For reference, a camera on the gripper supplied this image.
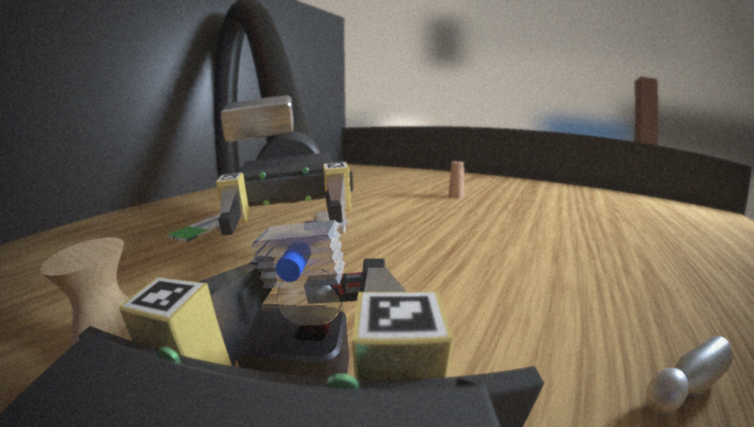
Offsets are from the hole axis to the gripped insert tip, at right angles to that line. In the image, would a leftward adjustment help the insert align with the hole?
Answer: Yes
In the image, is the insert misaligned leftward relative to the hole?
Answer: No
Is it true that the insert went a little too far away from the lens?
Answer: Yes
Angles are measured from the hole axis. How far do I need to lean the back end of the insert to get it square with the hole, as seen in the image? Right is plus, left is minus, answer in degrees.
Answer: 5°
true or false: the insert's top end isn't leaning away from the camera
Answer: false
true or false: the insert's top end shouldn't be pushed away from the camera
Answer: true
